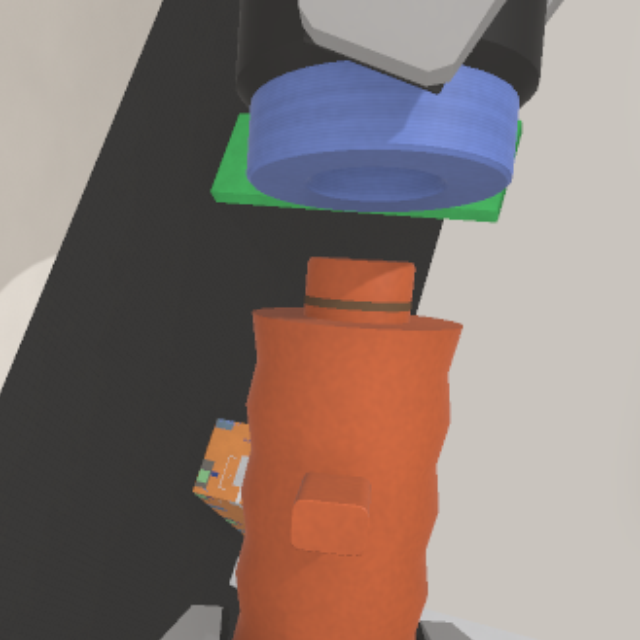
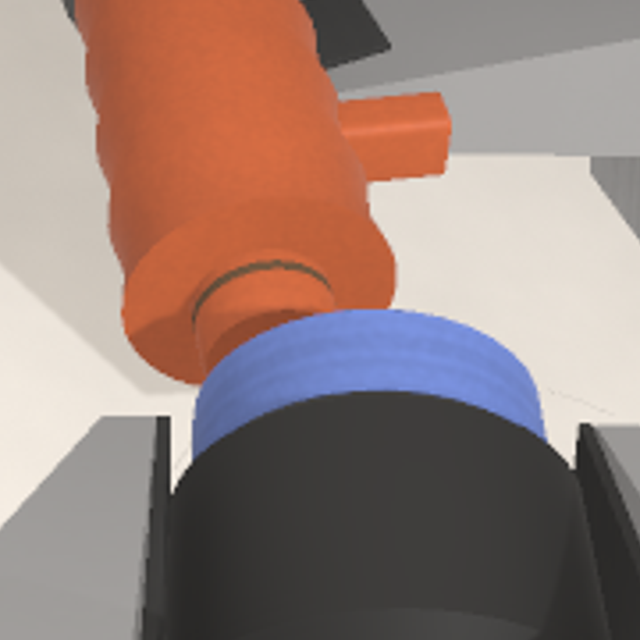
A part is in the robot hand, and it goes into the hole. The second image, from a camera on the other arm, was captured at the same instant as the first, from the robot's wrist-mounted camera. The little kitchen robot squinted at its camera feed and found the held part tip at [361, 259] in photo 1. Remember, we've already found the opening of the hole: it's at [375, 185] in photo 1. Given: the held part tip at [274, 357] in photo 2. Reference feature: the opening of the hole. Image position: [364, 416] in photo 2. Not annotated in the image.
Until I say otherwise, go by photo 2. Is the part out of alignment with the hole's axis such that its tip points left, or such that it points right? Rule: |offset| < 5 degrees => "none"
Right
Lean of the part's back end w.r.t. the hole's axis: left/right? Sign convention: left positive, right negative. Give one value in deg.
10
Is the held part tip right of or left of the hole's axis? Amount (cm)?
Left, 0.62 cm
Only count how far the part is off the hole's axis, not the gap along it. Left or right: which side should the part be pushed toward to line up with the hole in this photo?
right
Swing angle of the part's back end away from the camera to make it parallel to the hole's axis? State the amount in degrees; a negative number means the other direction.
-1
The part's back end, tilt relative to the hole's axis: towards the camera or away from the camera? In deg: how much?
Away, 1 degree
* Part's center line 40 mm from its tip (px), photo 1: [326, 618]
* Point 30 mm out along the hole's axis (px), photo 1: [351, 503]
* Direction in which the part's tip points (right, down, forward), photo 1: [0.05, -0.96, -0.26]
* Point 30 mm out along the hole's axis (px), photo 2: [341, 127]
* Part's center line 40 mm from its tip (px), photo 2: [193, 31]
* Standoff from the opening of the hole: 0.59 cm
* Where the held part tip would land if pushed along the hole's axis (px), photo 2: [276, 423]
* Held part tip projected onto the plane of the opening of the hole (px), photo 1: [365, 200]
